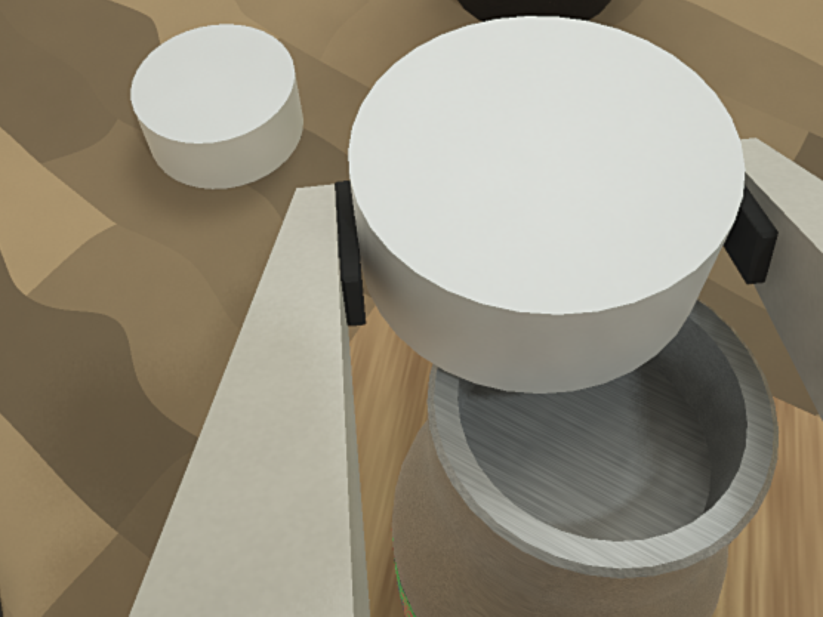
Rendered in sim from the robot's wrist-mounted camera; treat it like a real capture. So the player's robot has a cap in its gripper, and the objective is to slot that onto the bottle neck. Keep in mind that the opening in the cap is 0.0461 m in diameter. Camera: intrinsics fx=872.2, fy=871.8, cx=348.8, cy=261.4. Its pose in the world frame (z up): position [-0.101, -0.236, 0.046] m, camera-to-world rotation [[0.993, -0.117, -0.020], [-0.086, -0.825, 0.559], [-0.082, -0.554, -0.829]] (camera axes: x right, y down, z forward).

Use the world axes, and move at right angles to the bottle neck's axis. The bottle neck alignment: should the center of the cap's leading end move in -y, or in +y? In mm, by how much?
25.1 mm -y
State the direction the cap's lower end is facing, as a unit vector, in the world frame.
[0.00, 0.00, -1.00]
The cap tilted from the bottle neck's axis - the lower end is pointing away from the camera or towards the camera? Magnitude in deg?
0°
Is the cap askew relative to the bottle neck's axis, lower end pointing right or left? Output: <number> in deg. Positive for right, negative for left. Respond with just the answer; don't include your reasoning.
0
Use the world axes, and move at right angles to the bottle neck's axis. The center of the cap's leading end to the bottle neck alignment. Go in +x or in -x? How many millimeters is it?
4.7 mm +x
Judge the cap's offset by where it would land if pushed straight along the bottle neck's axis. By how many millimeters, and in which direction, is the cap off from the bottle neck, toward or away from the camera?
21.1 mm away from the camera
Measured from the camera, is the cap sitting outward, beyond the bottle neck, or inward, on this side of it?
Outward
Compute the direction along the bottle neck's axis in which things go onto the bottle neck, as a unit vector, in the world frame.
[0.00, 0.00, -1.00]
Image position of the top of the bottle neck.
x=598, y=399
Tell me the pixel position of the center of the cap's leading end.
x=526, y=241
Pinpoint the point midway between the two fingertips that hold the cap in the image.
x=522, y=183
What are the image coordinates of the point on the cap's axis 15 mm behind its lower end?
x=536, y=176
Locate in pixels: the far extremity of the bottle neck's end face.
x=625, y=267
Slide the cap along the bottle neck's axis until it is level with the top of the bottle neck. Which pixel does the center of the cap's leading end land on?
x=525, y=248
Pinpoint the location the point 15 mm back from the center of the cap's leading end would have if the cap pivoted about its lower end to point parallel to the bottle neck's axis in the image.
x=536, y=176
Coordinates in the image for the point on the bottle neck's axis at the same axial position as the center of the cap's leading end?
x=601, y=394
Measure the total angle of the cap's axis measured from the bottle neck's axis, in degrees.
0
